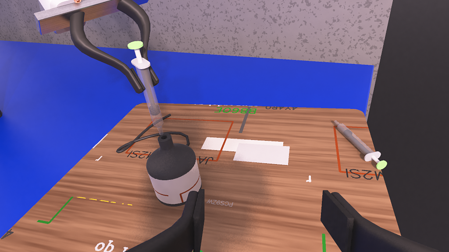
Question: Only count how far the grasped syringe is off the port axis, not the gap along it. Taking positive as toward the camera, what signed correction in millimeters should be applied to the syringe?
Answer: +4 mm
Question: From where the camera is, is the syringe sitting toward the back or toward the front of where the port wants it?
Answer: back
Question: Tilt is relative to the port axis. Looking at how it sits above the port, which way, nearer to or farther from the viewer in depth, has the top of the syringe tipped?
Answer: Toward the viewer
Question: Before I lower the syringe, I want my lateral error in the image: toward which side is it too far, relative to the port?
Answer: The left.
